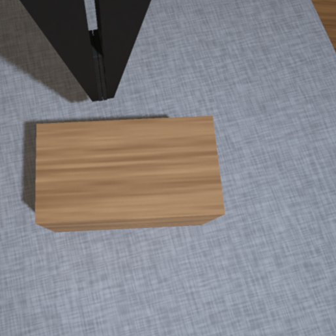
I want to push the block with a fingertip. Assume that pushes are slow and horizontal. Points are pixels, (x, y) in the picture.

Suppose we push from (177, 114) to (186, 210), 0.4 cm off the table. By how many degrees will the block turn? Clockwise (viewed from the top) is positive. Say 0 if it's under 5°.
47
